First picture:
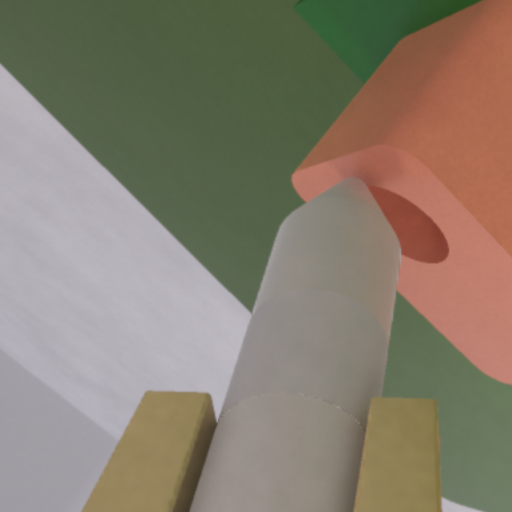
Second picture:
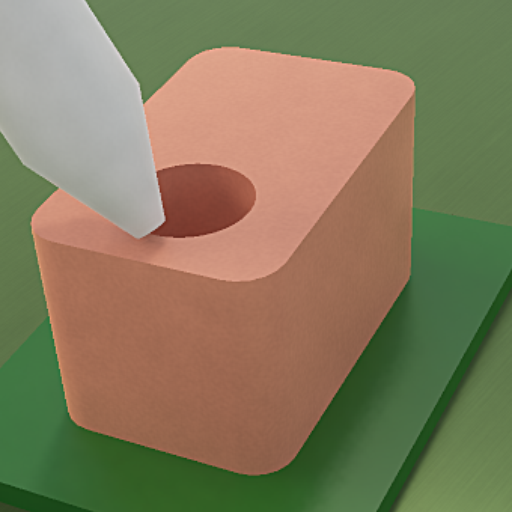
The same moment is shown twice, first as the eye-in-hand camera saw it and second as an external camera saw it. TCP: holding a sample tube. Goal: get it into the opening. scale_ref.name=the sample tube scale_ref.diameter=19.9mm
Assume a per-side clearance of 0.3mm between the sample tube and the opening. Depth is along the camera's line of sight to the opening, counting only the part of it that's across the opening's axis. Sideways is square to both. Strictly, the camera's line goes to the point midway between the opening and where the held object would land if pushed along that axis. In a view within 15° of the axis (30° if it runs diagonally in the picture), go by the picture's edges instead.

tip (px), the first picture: (353,189)
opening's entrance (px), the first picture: (399,225)
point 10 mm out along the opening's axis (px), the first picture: (369,267)
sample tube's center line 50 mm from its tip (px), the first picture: (305,395)
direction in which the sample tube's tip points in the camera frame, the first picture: [0.02, -0.62, 0.79]
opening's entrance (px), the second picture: (188,199)
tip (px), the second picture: (150,229)
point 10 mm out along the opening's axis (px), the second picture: (182,140)
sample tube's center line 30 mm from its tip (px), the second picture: (31,50)
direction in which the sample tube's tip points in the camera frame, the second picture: [0.55, 0.78, 0.29]
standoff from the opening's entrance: 2 mm
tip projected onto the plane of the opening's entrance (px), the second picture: (152,238)
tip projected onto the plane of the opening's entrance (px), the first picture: (357,182)
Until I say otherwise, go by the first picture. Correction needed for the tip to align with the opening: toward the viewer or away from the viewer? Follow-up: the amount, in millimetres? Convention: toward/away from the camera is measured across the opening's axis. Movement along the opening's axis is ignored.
away, 4 mm
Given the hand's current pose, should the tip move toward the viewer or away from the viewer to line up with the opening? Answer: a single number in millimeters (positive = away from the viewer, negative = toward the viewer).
+4
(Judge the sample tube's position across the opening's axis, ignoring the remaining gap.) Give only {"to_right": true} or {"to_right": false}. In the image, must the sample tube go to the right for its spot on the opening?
{"to_right": true}
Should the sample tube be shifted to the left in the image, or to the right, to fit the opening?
It should be shifted to the right.
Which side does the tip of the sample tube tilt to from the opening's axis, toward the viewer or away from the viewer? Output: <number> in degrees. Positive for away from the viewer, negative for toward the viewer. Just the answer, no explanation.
+31.7
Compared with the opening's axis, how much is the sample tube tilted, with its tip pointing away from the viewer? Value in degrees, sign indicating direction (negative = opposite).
+31.7
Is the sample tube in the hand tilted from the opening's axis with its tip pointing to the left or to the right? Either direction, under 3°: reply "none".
left
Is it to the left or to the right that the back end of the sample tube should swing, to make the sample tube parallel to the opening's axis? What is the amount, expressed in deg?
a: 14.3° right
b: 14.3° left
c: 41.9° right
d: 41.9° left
b
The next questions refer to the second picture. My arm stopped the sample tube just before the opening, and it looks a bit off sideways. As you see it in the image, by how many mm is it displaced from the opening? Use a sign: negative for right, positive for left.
+6 mm
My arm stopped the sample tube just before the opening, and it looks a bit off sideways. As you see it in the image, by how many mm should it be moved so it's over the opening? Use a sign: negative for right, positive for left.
-6 mm
